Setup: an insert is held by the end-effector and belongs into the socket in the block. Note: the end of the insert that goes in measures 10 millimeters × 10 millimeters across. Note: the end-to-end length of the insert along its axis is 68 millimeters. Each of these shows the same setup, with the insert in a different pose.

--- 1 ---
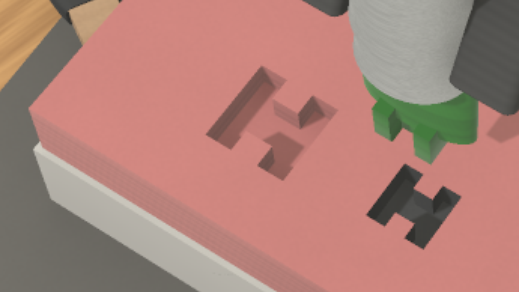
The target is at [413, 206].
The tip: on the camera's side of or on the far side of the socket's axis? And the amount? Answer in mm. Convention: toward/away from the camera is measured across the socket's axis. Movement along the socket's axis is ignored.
far side, 5 mm

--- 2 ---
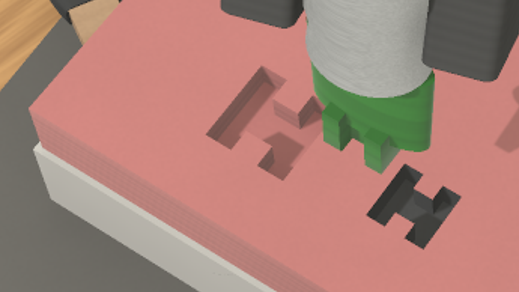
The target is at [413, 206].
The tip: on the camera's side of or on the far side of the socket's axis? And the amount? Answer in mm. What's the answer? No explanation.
camera's side, 1 mm

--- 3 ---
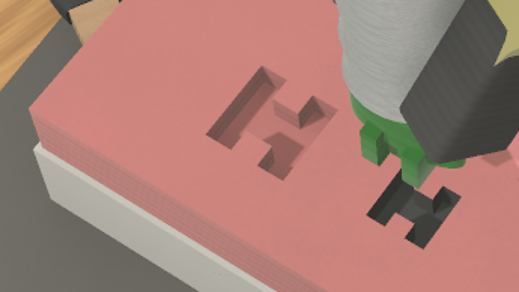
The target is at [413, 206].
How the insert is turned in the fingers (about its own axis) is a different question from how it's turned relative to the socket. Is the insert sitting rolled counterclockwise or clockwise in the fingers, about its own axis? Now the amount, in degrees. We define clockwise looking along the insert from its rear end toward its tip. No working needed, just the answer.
counterclockwise, 28.0°
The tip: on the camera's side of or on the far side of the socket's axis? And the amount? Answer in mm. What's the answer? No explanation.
0 mm

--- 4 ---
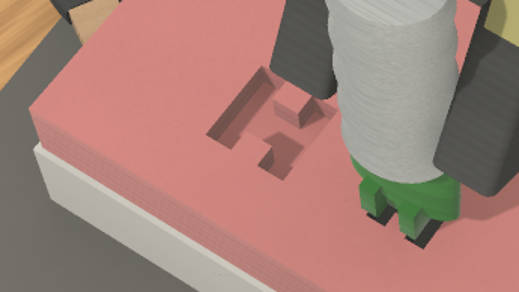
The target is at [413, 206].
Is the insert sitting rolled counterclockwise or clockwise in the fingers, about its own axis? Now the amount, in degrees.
0.0°
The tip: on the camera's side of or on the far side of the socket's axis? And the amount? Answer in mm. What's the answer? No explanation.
far side, 1 mm

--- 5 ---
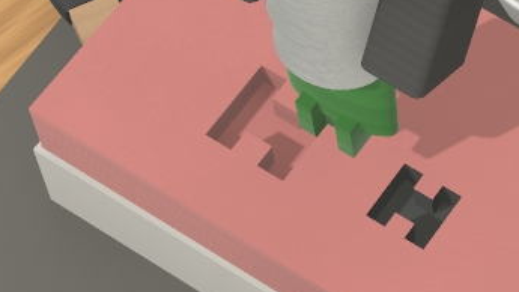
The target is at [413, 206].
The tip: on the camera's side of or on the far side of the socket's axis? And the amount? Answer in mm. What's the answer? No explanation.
far side, 10 mm

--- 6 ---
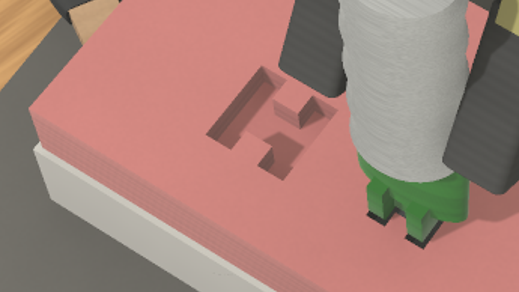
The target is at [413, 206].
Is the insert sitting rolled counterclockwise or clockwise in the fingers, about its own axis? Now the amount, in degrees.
0.0°
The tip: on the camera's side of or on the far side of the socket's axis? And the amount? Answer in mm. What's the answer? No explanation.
0 mm

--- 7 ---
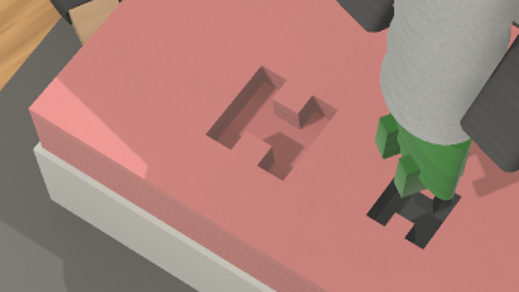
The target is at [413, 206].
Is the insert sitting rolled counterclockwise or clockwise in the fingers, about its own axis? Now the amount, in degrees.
clockwise, 18.2°
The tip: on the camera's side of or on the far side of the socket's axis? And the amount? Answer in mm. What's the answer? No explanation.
far side, 2 mm

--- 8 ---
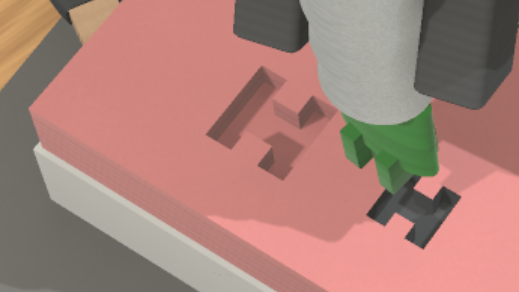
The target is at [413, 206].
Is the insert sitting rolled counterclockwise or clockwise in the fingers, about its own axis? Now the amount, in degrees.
clockwise, 20.3°
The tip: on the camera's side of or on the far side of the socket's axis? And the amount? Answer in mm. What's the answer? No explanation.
far side, 4 mm
